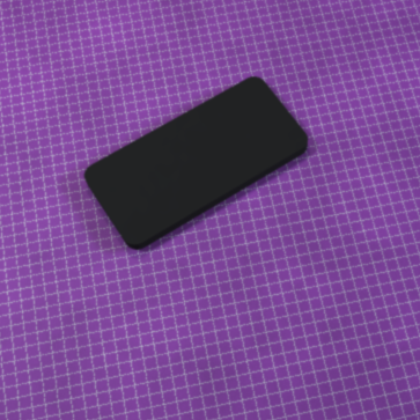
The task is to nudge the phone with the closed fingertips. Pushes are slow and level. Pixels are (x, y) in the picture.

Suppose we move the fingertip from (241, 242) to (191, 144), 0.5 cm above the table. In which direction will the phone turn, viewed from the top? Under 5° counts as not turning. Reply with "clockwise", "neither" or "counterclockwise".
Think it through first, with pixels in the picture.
In the picture, it goes mostly up.
The center of mass is at (197, 159).
The push's line passes through the center of mass.
Pushing up, through the center of mass, slides it with almost no turn.
Answer: neither
